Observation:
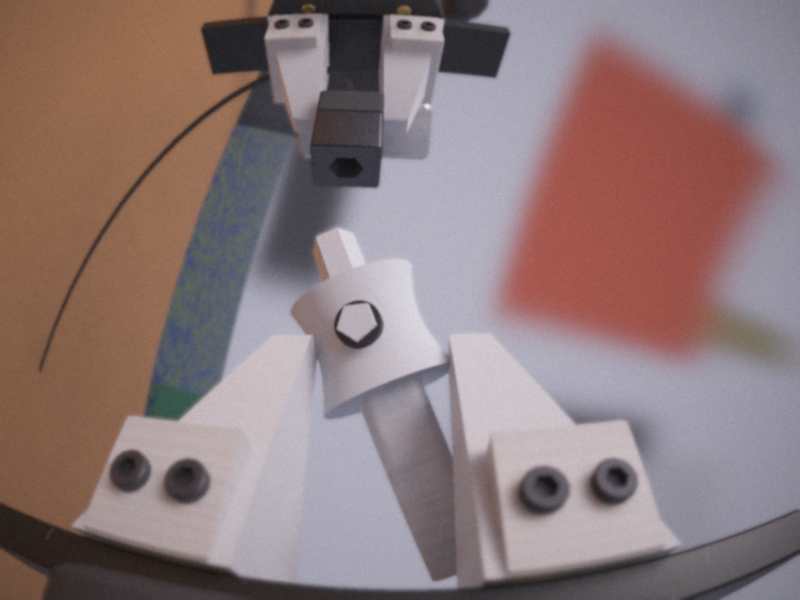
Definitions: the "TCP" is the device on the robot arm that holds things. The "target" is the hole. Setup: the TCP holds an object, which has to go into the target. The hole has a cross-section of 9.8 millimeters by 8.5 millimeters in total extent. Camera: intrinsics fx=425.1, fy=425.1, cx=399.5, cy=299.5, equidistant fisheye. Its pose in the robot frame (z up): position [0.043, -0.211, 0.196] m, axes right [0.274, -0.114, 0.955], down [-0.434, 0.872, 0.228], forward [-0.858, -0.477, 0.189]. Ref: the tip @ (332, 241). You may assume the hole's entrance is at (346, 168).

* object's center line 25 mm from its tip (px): (372, 348)
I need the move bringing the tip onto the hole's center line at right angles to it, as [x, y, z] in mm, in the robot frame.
[-12.5, -1.1, 2.8]
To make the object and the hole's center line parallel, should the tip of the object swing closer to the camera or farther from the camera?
closer
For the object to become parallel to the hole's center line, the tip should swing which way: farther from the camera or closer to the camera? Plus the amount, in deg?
6° closer
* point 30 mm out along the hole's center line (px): (337, 264)
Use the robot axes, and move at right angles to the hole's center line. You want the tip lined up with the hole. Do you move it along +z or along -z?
+z
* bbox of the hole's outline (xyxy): [329, 157, 363, 178]
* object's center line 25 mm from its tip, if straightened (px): (323, 358)
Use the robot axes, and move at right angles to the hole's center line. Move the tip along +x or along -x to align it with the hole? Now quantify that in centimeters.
1.2 cm -x
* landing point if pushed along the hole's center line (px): (343, 134)
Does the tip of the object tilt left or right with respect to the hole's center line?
left
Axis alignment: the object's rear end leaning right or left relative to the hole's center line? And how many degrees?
21° right
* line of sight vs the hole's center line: 49°
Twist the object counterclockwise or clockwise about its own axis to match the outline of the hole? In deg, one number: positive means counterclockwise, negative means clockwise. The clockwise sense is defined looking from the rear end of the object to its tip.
-15
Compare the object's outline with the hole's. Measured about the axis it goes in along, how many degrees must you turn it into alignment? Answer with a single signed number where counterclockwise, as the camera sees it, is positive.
-15 degrees
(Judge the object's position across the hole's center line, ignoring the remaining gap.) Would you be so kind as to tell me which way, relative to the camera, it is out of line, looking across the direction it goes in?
Toward the camera
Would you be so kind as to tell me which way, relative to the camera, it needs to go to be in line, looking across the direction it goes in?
Away from the camera
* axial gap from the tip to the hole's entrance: 3.1 cm
